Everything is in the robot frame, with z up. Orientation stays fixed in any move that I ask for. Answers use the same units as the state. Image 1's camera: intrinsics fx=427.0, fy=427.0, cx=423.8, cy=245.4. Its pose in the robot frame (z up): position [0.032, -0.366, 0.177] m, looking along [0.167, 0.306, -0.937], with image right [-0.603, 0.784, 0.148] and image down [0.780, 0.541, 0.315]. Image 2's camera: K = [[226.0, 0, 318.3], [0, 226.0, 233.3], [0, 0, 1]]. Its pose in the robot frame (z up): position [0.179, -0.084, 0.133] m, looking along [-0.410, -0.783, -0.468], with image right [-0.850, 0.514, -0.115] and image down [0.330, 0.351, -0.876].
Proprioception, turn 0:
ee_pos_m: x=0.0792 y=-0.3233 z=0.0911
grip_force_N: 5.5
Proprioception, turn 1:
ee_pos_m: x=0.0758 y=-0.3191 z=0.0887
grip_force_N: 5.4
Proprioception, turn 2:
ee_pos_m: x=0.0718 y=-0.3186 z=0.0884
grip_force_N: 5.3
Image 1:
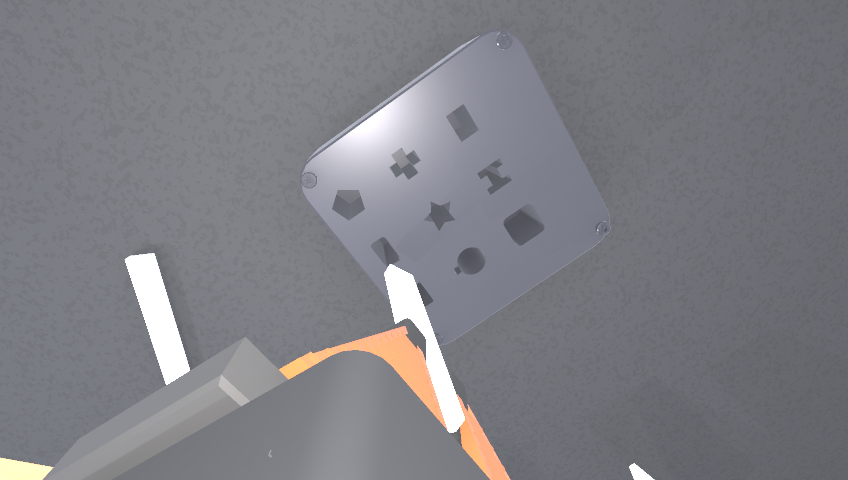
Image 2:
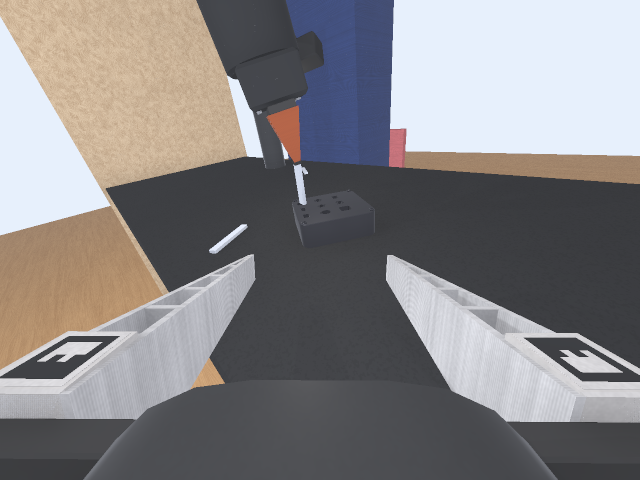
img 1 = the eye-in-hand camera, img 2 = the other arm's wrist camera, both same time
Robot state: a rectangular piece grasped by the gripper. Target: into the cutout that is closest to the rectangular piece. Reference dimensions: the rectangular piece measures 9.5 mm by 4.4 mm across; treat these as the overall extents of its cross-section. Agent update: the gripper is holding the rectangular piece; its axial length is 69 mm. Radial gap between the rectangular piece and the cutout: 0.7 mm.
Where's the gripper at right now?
x=0.0718 y=-0.3186 z=0.0884
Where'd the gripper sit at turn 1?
x=0.0758 y=-0.3191 z=0.0887
